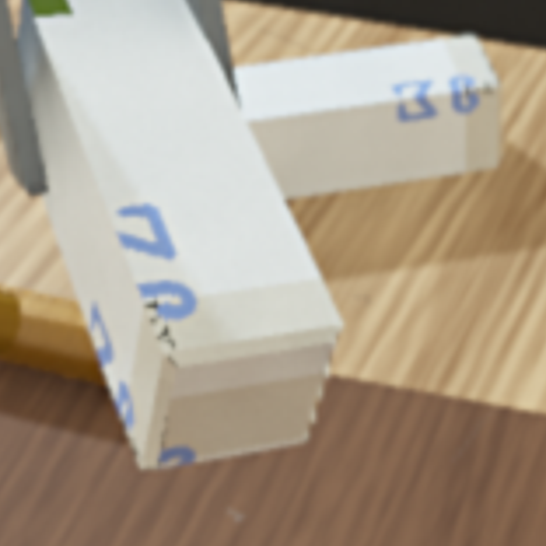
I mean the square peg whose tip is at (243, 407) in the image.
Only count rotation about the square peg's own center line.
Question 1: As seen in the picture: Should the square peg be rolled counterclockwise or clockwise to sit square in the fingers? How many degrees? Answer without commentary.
10° counterclockwise
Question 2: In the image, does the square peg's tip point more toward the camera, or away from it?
Toward
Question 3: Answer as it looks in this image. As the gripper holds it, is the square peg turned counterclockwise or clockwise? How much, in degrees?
10° clockwise
